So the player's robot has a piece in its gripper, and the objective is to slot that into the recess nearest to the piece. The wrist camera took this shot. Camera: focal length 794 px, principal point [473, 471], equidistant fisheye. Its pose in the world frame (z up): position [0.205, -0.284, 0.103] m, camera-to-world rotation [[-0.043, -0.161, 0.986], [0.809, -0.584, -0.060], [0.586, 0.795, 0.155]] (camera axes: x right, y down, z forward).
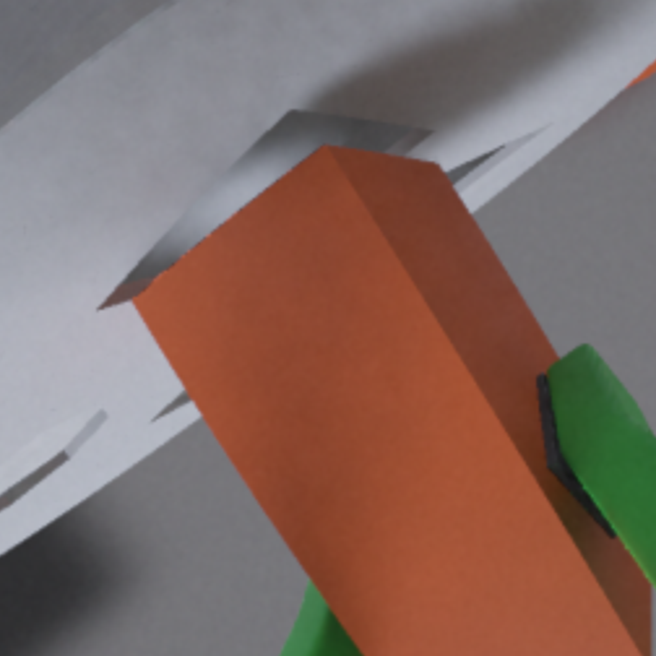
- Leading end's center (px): [304, 217]
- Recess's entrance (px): [285, 203]
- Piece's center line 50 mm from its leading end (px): [460, 464]
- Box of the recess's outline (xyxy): [94, 108, 435, 312]
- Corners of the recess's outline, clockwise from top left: [290, 108], [435, 130], [283, 258], [94, 312]
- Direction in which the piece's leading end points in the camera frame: [-0.52, -0.83, -0.18]
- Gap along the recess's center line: 5.8 mm
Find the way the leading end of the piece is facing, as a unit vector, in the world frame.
[-0.02, 0.07, -1.00]
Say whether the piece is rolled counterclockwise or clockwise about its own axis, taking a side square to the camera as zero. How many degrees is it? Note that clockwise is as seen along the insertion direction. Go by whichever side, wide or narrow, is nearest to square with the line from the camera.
Counterclockwise, 20.8°
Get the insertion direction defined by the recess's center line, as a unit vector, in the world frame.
[0.00, 0.00, -1.00]
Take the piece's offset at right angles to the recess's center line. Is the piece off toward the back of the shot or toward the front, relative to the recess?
Toward the front
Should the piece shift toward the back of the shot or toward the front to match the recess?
Toward the back
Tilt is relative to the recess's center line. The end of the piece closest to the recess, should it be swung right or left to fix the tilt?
It should be swung left.
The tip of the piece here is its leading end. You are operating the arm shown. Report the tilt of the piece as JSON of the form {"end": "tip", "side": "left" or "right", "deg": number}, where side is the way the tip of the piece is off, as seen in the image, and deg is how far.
{"end": "tip", "side": "right", "deg": 4.2}
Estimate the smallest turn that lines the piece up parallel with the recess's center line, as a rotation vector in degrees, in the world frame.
[-4, -1, 0]
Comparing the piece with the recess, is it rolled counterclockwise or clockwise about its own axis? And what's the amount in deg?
Clockwise, 2.8°
